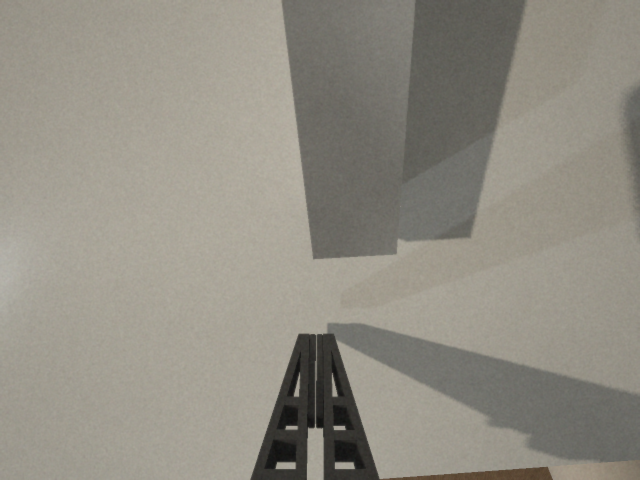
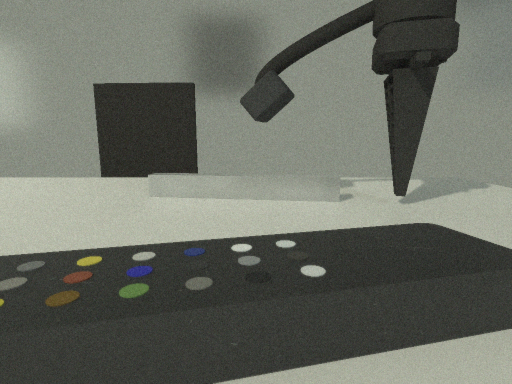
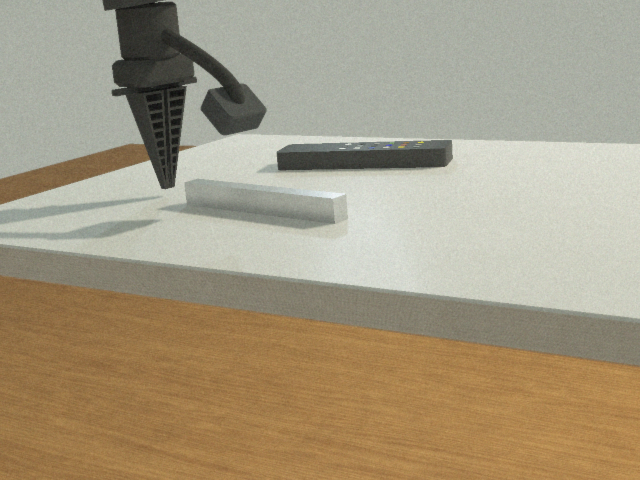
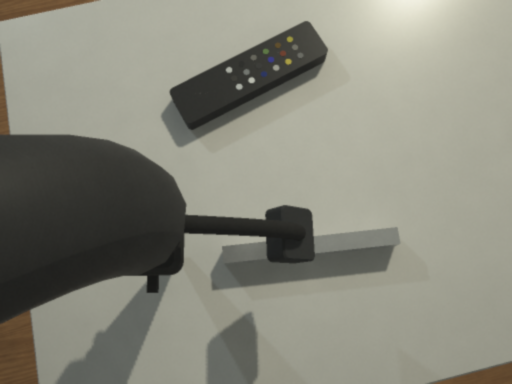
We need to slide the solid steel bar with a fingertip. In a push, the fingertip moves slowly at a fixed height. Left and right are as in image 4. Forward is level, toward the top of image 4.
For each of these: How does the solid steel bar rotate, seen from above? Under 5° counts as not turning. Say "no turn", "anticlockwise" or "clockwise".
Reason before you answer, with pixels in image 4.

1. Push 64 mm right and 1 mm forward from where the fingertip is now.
Center of mass: (310, 246)
Path: (176, 249) to (236, 248)
The line of the push goes through the center of mass.
That leaves almost no lever to turn it.
Answer: no turn
